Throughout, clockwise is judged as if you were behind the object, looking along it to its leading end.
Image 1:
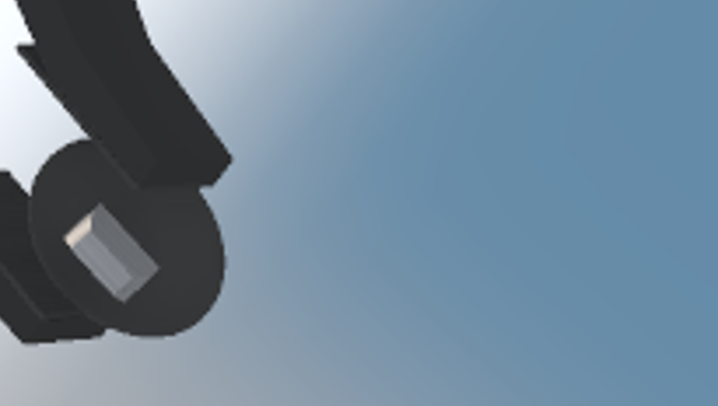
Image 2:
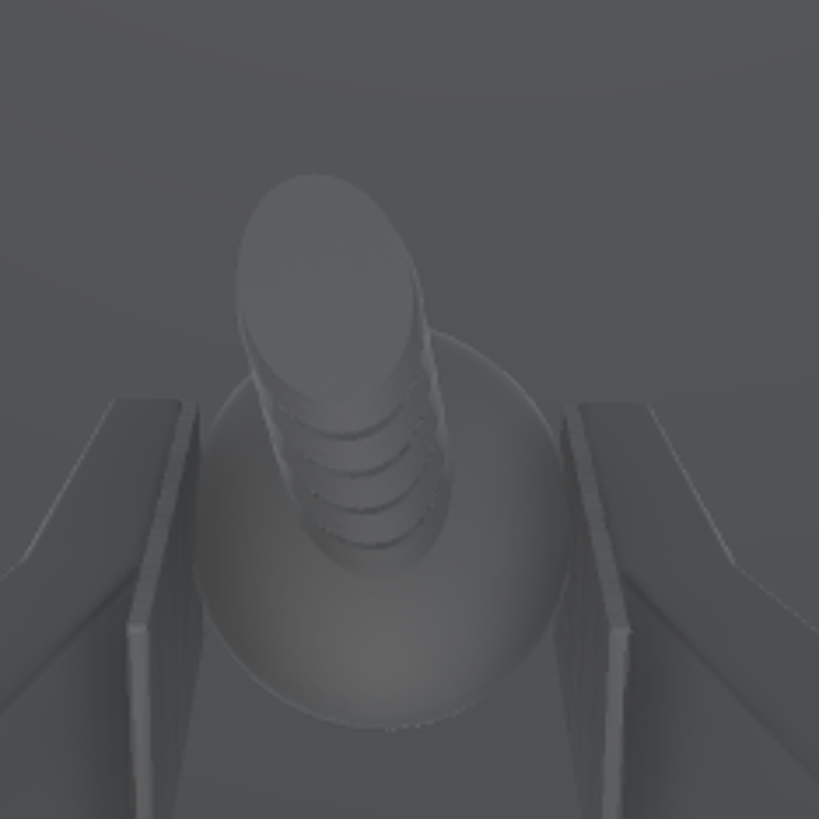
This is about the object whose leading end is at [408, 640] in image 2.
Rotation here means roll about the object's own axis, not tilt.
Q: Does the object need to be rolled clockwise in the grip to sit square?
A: yes

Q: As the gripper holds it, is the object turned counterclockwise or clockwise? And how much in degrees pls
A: 11° counterclockwise
